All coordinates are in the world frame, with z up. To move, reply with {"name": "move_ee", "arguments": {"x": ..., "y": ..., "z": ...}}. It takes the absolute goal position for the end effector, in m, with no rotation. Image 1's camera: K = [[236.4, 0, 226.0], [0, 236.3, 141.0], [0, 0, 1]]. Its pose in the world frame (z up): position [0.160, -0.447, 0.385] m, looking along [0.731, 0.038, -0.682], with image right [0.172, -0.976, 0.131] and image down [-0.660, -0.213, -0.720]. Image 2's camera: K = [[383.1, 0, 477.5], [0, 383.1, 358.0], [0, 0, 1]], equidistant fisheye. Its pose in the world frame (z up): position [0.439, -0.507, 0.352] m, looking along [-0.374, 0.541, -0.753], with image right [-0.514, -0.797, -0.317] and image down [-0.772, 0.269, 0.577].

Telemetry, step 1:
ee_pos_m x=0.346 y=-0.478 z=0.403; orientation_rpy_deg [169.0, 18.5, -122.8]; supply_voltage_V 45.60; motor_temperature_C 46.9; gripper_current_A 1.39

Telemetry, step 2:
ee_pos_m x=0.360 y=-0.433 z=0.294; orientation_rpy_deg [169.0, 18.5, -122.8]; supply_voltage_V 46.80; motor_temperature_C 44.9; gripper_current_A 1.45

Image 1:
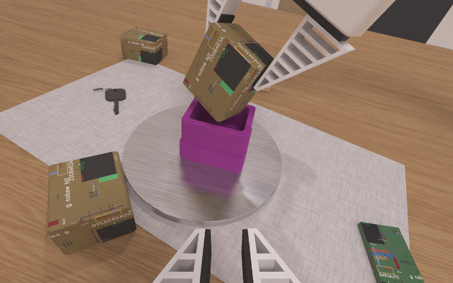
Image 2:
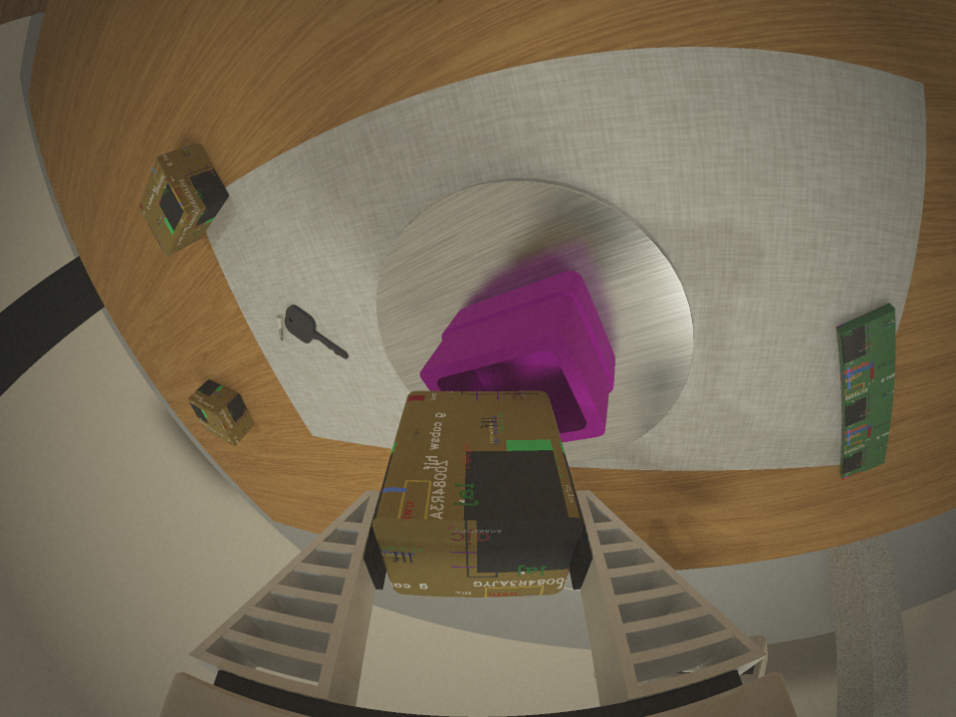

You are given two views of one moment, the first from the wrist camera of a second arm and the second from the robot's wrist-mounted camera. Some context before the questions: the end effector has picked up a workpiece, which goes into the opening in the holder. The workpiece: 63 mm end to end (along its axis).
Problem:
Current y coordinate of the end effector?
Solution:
-0.433 m
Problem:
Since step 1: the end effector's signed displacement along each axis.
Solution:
x=0.014 y=0.045 z=-0.109
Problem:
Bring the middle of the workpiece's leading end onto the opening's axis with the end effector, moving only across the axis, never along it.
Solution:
{"name": "move_ee", "arguments": {"x": 0.359, "y": -0.443, "z": 0.294}}
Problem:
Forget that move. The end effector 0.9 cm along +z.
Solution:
{"name": "move_ee", "arguments": {"x": 0.360, "y": -0.433, "z": 0.303}}
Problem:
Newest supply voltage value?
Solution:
46.80 V
